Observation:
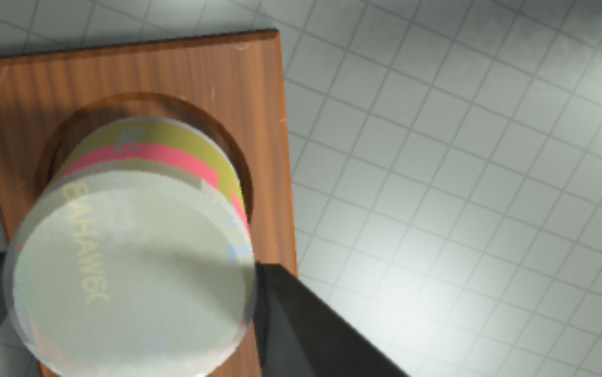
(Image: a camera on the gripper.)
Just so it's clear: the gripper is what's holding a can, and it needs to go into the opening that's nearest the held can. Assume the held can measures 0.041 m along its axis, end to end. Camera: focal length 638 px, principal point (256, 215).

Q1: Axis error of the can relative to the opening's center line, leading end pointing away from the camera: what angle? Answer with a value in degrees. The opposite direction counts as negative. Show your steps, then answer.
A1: If it were straight, the can would be seen about 20° from end-on
It's seen about 20° from end-on
Its rear end leans 20 - 20 = 0°
Final answer: 0
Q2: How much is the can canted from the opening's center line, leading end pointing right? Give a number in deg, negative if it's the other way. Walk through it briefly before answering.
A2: Leading end at (151, 203)
30 mm back along its center line: (137, 265)
If it were straight, that would be at (138, 265)
The difference has a component of 0.2 px left
At about 6.25 px/mm, that's 0.2 / 6.25 = 0.0 mm
Its rear end leans asin(0.0 / 30) = 0° that way
Final answer: 0
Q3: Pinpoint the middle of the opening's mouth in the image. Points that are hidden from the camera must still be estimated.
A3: (145, 200)
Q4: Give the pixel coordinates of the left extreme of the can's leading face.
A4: (69, 185)
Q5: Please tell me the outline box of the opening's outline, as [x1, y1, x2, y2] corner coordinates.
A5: [44, 102, 243, 289]
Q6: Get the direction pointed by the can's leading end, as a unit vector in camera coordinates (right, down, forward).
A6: [-0.08, -0.35, 0.93]
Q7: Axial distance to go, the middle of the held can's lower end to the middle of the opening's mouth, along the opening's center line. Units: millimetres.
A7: 0.2 mm
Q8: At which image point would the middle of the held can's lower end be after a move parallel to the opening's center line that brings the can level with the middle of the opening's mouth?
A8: (151, 203)
